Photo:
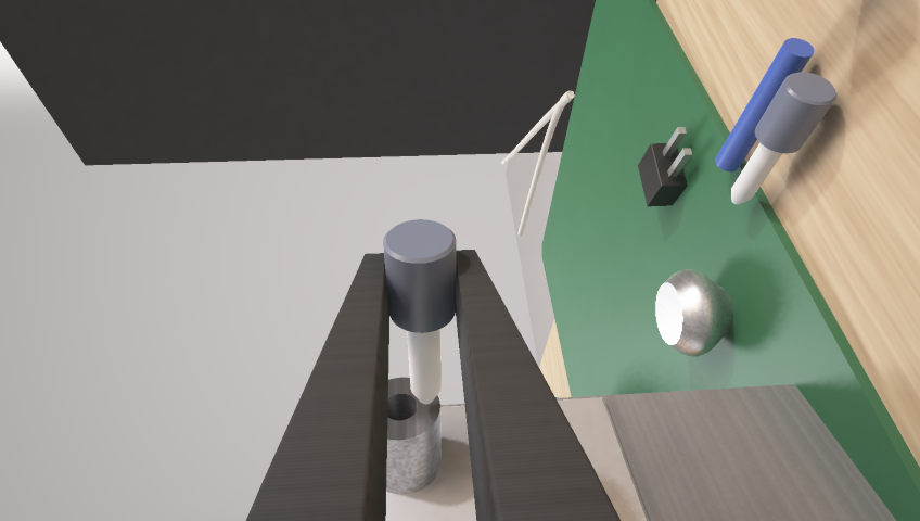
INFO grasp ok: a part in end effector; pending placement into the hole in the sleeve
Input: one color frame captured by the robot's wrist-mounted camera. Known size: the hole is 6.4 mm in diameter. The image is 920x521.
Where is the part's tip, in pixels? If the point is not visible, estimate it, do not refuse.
(426, 398)

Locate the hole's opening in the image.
(400, 406)

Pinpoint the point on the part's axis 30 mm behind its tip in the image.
(421, 272)

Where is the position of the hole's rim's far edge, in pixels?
(400, 393)

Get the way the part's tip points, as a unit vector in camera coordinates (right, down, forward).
[-0.01, 0.79, 0.62]

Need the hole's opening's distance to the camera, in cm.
11.1 cm

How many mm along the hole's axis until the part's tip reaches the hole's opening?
2.8 mm

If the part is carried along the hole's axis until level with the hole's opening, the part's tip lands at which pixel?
(426, 408)

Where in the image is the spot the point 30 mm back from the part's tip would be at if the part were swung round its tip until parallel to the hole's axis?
(421, 266)

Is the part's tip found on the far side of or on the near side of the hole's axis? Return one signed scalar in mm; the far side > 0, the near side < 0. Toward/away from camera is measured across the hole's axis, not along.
-0.9

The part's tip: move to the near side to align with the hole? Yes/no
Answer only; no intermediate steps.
no

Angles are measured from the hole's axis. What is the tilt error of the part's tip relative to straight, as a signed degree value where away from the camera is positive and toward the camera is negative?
+3°

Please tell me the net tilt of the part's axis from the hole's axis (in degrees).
3 degrees
